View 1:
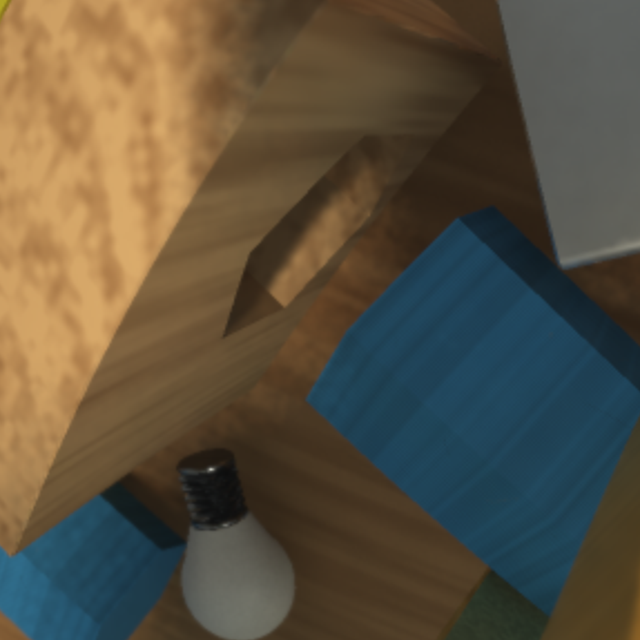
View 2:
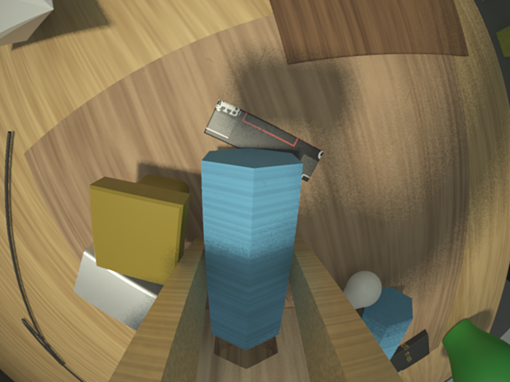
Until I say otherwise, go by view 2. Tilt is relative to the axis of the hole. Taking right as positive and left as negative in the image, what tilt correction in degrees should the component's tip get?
2°

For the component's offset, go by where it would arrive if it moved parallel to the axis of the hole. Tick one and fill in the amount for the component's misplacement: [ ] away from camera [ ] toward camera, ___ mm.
Away from camera, 2 mm

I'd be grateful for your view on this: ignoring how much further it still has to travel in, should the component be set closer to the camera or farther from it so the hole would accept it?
closer
